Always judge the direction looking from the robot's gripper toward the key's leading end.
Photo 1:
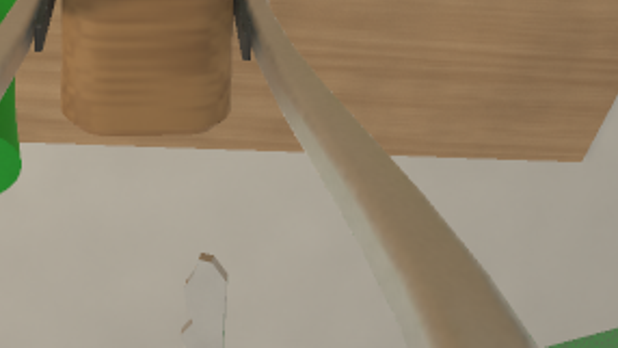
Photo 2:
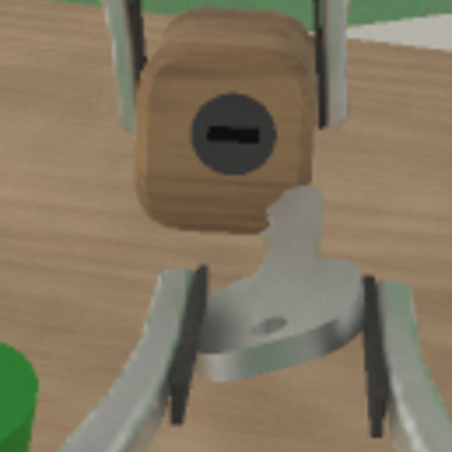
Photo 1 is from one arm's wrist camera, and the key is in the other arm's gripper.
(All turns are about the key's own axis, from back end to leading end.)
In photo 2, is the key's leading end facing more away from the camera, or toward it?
away
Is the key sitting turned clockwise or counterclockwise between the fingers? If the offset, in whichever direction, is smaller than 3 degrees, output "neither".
counterclockwise
